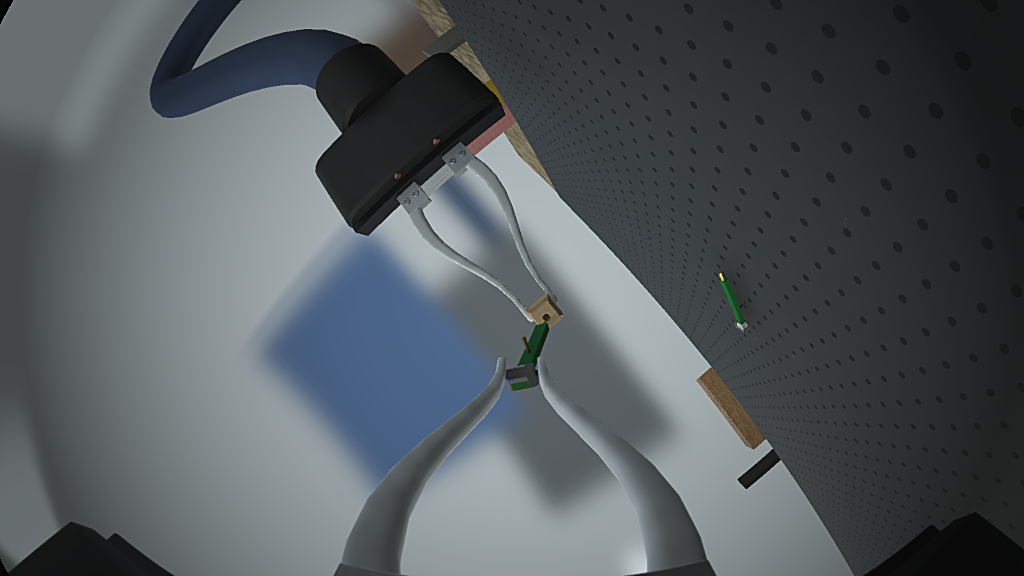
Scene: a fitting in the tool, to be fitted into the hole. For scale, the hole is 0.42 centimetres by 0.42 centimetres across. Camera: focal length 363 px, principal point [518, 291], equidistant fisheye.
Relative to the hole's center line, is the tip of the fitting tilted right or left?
right
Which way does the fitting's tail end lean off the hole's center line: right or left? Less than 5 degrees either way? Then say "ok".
left
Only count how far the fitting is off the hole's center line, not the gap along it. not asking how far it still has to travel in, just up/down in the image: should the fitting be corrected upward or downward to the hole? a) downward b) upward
a
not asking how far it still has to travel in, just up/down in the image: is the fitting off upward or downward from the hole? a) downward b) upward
b
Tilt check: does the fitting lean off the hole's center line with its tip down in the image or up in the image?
up
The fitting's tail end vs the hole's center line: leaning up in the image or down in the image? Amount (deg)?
down, 8 degrees
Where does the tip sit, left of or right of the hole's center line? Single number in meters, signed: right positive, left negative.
-0.0025
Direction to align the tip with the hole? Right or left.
right
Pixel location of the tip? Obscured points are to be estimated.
[544, 322]
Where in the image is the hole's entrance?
[546, 317]
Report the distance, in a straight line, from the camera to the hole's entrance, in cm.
21.1 cm
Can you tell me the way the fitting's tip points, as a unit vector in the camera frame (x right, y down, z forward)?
[0.22, -0.29, 0.93]
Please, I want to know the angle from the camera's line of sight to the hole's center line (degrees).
13 degrees
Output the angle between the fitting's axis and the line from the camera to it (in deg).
24 degrees
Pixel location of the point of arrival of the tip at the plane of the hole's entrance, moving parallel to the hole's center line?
[542, 314]
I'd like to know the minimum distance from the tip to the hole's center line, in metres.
0.0030 m
